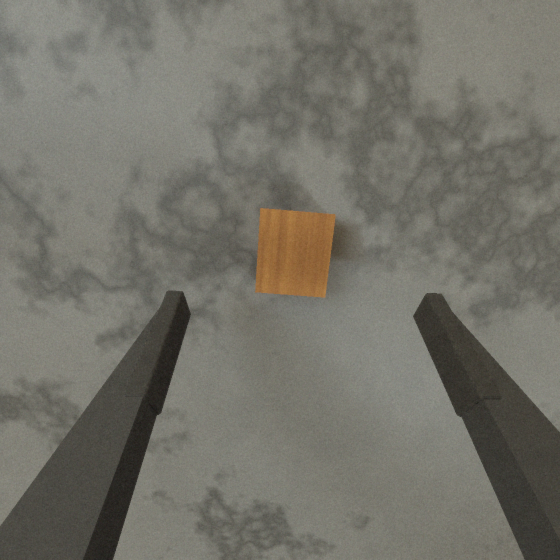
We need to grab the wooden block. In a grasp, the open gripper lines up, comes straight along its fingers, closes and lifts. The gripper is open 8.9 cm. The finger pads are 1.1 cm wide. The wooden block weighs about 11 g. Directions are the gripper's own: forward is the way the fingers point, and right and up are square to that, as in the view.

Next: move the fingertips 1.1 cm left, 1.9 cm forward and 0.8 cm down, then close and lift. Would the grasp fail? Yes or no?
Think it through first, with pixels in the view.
Open fingertips: [178, 281] and [373, 283]
Their height above the table: 0.8 cm
Way in: clear.
The fingers overlap it by 1.0 cm from their tips.
Width at the pads: 3.0 cm
Once gripped, the pads press on it about 5° from head-on.
Weight: about 11 g
Center of mass: [292, 251]
The pads can hold that.
Answer: No

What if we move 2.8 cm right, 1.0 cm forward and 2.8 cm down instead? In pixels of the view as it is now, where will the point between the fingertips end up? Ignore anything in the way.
[355, 327]

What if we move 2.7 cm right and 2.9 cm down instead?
[358, 345]

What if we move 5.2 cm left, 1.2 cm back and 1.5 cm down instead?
[170, 350]
